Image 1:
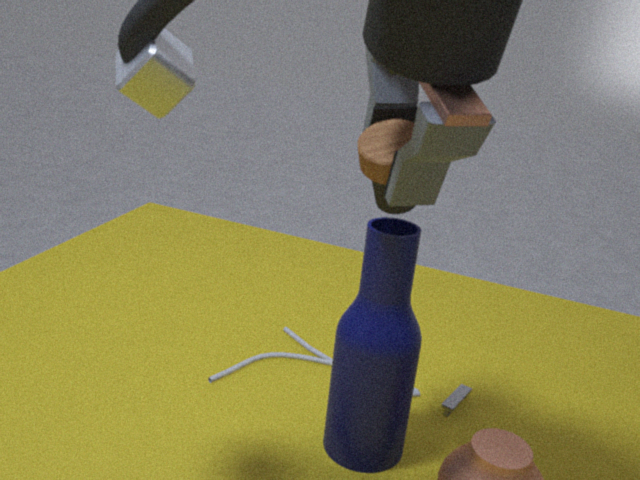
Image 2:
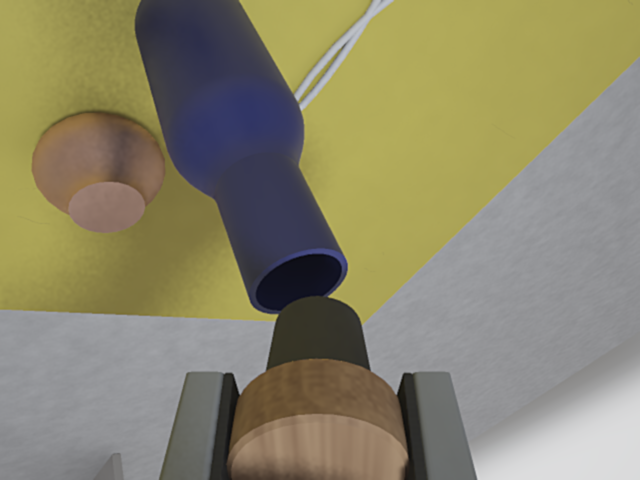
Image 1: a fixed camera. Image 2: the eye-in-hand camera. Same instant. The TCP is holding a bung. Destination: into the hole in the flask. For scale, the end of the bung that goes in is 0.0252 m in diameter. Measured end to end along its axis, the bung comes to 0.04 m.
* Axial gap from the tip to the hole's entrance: 15.9 mm
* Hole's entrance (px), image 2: [299, 283]
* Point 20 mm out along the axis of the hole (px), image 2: [325, 344]

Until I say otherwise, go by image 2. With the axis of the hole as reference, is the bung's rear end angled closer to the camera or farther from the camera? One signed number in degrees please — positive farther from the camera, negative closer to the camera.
-22

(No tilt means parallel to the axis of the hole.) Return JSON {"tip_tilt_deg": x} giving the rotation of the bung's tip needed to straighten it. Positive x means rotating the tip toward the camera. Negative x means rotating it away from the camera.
{"tip_tilt_deg": 22}
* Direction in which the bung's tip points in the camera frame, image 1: [0.12, 0.69, 0.72]
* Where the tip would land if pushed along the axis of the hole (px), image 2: [298, 282]
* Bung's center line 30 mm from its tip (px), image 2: [318, 431]
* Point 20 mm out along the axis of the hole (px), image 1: [399, 191]
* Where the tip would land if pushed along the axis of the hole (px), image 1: [392, 227]

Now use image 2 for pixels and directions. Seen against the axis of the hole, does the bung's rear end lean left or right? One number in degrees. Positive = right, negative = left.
-16

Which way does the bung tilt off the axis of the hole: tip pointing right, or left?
Right
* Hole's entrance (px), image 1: [394, 226]
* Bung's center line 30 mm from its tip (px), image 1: [394, 155]

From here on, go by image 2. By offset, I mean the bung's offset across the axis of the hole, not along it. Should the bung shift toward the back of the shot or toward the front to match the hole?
Toward the back
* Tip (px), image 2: [318, 329]
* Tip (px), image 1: [396, 199]
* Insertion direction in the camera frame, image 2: [-0.35, -0.73, 0.58]

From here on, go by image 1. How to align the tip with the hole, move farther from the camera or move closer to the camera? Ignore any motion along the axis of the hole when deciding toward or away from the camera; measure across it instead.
Farther

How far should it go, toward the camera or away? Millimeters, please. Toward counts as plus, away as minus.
-0.9 mm
